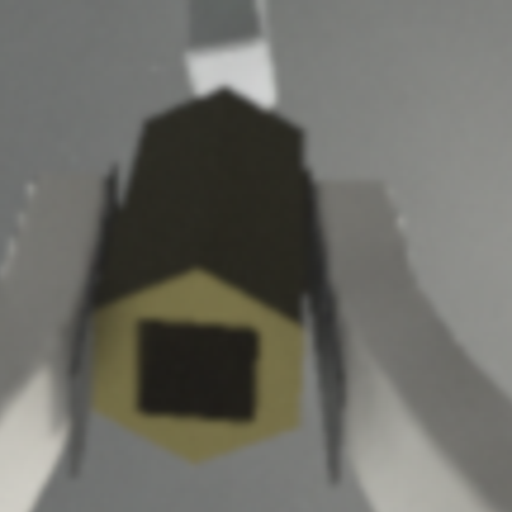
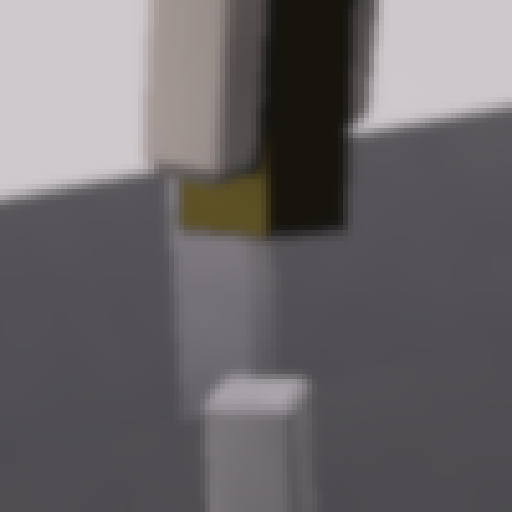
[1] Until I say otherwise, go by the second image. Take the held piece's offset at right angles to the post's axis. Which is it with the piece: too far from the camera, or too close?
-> Too far from the camera, 1.0 mm.

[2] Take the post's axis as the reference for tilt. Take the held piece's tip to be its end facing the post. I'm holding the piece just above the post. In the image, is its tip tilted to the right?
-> No

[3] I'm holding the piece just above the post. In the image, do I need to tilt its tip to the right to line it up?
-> Yes

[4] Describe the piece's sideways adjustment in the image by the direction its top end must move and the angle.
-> Left, 4°

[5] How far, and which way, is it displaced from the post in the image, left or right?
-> 1.0 mm right

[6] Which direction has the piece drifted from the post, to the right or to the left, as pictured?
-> It has drifted to the right.

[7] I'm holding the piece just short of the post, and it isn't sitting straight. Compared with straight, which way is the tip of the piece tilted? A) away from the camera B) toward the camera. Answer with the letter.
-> B

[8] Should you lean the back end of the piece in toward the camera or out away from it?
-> toward

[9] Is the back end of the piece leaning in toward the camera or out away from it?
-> away
